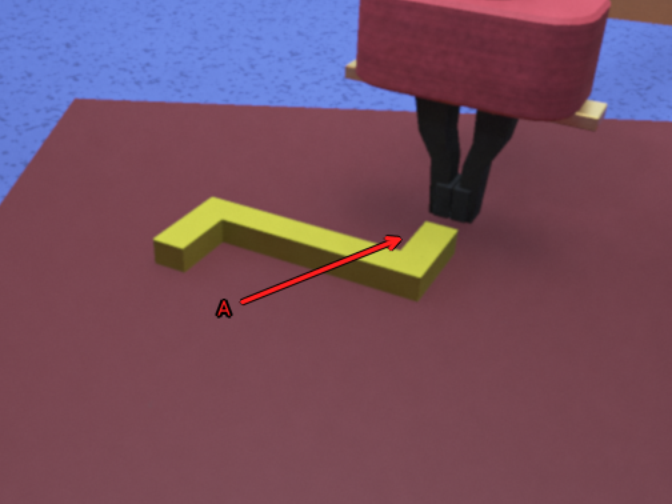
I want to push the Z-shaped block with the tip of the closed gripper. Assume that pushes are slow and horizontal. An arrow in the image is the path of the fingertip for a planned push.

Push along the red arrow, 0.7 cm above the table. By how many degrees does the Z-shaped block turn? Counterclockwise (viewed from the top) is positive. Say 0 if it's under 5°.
27
